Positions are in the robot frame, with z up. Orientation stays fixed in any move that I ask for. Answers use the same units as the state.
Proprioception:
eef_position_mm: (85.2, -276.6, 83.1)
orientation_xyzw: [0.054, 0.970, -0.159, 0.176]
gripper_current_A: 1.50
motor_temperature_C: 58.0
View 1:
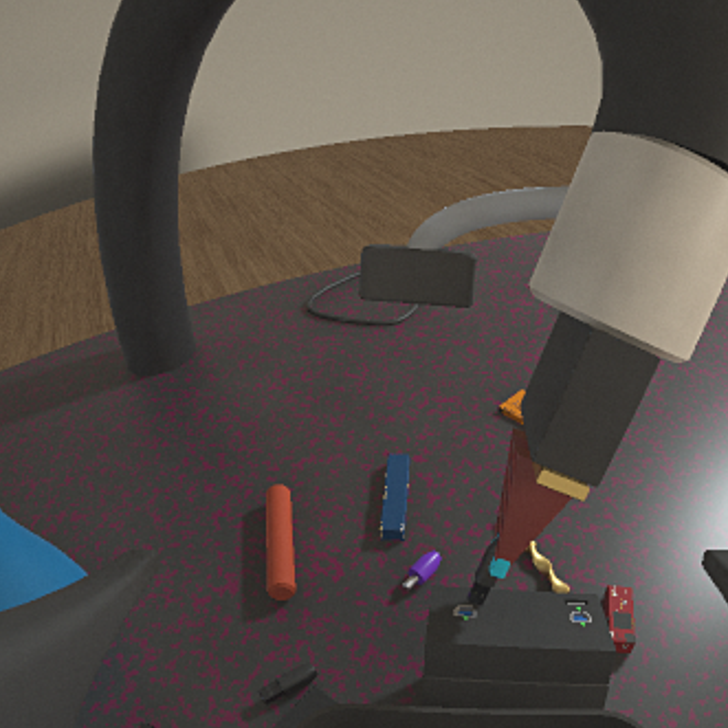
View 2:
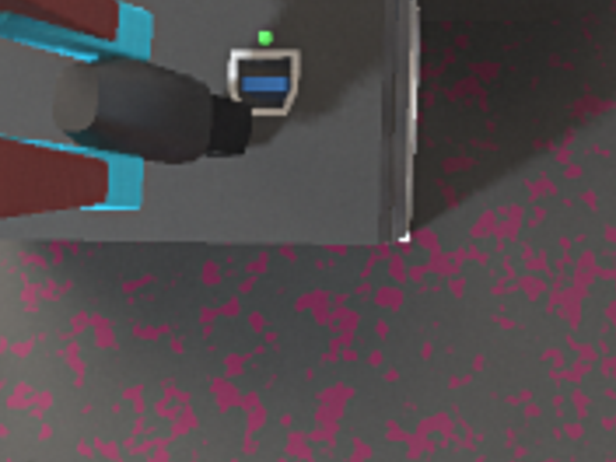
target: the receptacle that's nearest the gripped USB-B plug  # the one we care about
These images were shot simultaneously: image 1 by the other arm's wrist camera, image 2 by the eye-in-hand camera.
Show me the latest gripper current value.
1.50 A
